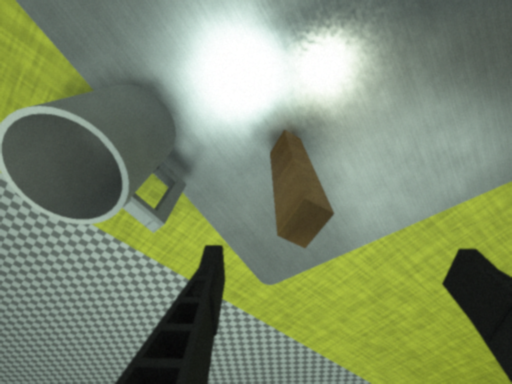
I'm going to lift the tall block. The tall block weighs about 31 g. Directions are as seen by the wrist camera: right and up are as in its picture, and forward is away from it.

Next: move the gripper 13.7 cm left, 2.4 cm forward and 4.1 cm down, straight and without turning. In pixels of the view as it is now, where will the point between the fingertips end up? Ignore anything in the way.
(46, 333)

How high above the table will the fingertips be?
14.7 cm

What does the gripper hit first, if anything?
Nothing

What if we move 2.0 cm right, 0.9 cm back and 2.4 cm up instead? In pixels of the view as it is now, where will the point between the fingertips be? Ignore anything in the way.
(396, 208)

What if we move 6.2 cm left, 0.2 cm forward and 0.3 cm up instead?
(186, 256)

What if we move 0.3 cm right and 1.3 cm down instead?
(343, 298)

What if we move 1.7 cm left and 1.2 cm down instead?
(293, 295)
